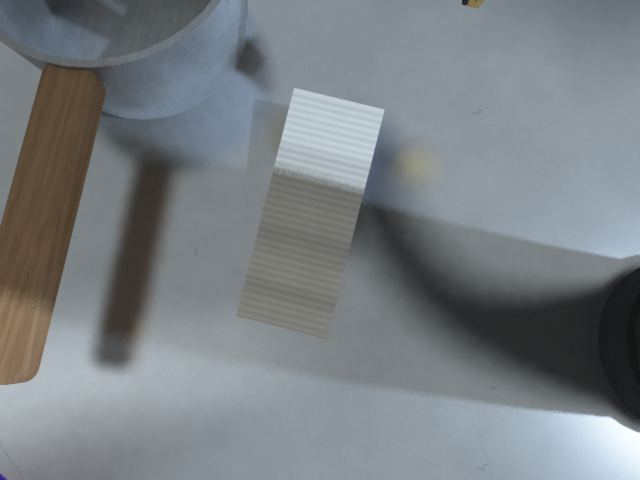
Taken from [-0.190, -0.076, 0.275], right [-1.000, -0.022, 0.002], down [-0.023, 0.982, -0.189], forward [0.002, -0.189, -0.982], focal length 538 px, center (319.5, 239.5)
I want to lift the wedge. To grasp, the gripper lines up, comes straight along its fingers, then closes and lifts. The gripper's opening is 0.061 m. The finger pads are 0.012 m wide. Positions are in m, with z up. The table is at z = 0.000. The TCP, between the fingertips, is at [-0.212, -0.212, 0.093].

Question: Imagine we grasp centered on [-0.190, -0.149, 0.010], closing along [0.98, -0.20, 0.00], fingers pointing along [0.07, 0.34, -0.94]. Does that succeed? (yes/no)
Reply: yes
